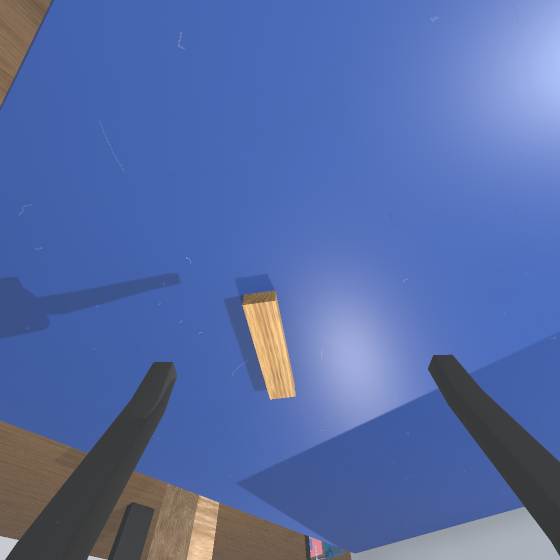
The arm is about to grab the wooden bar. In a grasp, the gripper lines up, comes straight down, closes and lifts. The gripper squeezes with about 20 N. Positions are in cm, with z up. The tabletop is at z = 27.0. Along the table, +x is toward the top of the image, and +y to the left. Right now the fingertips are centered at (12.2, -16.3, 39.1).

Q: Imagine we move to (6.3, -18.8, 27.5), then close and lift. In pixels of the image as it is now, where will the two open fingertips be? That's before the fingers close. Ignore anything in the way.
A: (255, 307) and (377, 304)

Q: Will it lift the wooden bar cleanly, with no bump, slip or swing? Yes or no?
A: No

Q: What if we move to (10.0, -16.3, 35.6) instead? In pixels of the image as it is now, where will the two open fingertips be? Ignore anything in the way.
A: (200, 345) and (391, 340)

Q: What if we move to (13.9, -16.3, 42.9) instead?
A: (123, 438) and (509, 427)
